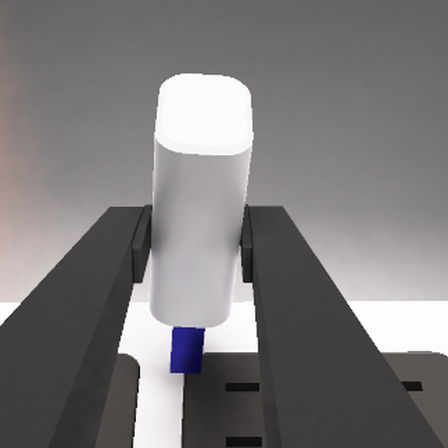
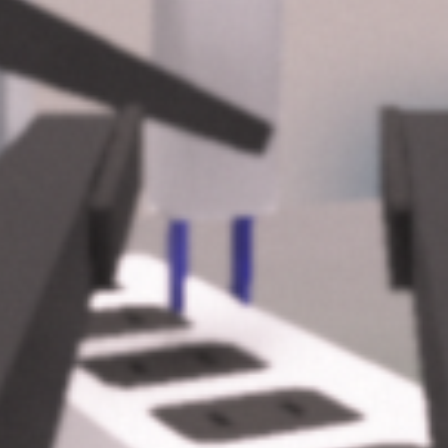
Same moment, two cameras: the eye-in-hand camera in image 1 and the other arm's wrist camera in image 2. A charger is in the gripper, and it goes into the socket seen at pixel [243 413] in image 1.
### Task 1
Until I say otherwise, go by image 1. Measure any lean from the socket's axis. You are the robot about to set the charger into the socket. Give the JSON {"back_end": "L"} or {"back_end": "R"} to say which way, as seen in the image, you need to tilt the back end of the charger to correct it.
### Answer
{"back_end": "L"}
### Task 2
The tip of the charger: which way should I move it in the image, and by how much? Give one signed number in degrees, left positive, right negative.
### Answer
-4.7°
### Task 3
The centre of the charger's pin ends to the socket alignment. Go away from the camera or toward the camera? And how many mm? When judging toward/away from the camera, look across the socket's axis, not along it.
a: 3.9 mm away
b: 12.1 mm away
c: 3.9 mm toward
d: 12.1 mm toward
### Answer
d
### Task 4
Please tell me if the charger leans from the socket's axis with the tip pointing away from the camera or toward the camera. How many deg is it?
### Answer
toward, 0.4°
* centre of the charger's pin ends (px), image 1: [186, 346]
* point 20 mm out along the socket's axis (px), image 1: [244, 350]
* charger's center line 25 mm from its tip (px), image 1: [192, 262]
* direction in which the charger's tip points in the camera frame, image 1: [-0.08, 0.80, 0.59]
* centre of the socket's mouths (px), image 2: [172, 363]
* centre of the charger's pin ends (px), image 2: [208, 306]
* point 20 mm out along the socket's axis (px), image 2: [171, 250]
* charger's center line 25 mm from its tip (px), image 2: [212, 172]
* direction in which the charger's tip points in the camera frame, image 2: [-0.04, 0.99, 0.11]
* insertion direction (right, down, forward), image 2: [0.01, 1.00, 0.05]
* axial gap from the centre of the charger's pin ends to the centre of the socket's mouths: 6.3 mm
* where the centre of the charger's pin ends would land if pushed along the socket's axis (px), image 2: [208, 340]
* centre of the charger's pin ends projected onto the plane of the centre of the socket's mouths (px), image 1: [187, 365]
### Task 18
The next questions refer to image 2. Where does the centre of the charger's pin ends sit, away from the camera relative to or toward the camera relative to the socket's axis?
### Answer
away
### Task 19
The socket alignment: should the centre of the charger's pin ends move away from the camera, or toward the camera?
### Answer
toward
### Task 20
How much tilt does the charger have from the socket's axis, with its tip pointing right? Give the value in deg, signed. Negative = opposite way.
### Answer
-2.3
